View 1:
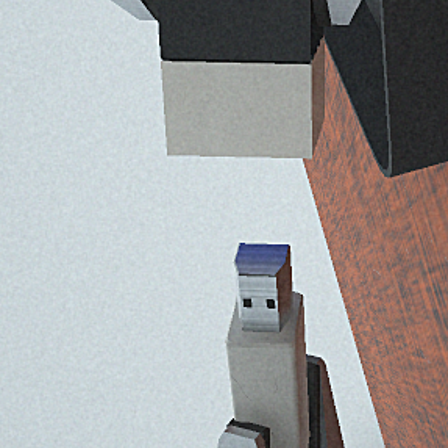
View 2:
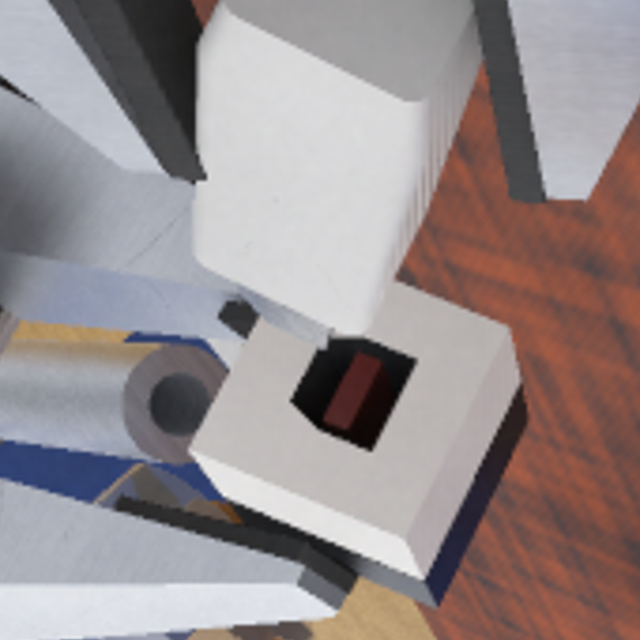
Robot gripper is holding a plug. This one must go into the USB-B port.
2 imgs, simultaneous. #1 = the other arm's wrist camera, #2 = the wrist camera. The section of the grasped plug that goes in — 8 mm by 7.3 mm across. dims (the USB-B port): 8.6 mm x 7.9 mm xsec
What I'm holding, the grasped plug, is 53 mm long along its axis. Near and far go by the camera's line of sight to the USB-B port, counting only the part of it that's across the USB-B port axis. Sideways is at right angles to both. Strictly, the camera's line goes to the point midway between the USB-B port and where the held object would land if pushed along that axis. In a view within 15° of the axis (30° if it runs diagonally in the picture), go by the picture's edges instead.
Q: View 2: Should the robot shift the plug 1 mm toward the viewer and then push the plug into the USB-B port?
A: Not yet. Tilt the plug's back end 9° to the left and 11° away from the viewer, pivoting on its tip. Then make that move, and push it straight in.
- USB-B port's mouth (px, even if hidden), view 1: [251, 134]
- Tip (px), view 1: [260, 258]
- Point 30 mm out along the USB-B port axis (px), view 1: [258, 317]
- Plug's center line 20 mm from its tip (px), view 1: [268, 351]
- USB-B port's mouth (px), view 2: [350, 387]
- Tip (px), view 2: [301, 280]
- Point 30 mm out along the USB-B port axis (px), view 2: [282, 236]
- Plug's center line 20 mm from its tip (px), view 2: [319, 194]
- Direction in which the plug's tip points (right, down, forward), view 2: [-0.28, 0.19, 0.94]
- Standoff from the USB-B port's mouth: 19 mm
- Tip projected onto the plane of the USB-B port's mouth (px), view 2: [343, 372]
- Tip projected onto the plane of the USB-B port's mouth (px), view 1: [256, 137]
